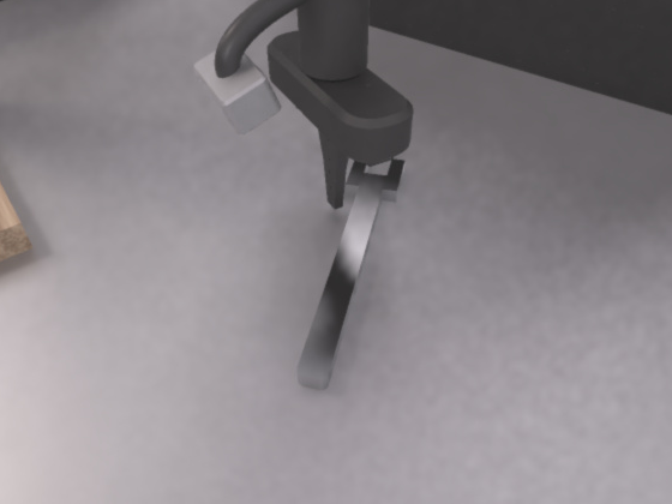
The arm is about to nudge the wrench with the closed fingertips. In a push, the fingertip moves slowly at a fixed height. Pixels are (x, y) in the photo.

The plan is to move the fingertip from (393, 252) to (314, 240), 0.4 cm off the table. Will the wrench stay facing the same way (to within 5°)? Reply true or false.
false
